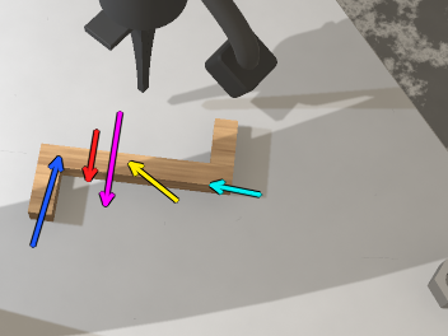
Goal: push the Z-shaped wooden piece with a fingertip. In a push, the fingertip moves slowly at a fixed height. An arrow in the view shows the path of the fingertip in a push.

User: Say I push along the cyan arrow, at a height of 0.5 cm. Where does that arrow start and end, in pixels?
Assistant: From (259, 194) to (211, 185)

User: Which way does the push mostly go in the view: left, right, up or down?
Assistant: left

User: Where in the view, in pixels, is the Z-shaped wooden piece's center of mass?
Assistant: (135, 169)

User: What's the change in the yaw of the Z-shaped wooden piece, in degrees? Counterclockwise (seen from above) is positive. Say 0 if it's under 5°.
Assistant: 0
